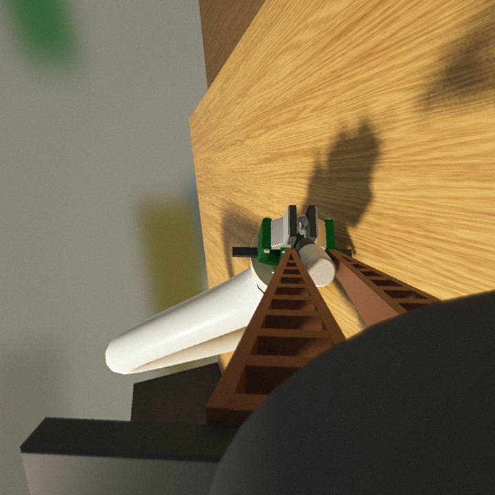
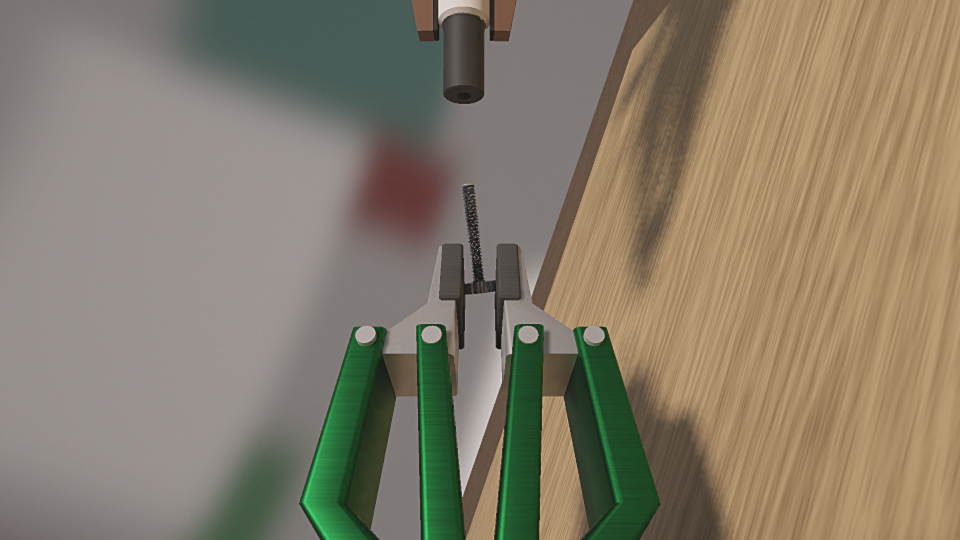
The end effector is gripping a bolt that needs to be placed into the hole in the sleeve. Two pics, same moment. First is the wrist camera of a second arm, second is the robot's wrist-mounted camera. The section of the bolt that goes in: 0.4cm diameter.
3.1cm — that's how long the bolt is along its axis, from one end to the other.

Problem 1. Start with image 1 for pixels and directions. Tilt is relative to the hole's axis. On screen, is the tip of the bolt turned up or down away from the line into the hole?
down
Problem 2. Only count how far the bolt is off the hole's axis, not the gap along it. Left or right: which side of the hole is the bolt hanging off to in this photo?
right
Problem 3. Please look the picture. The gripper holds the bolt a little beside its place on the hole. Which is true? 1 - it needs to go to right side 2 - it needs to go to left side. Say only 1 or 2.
2
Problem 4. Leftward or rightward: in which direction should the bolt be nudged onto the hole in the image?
Leftward
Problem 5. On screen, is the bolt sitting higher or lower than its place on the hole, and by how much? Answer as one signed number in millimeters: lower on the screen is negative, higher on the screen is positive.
+4.1 mm
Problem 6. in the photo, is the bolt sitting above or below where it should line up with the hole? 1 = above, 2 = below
1
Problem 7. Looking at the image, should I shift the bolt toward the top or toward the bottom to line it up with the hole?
Shift it toward the bottom of the image.
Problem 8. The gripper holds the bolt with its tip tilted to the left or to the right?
The tip is tilted to the left.
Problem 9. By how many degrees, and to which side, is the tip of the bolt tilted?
7° to the left
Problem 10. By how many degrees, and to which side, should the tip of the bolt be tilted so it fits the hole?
7° to the right
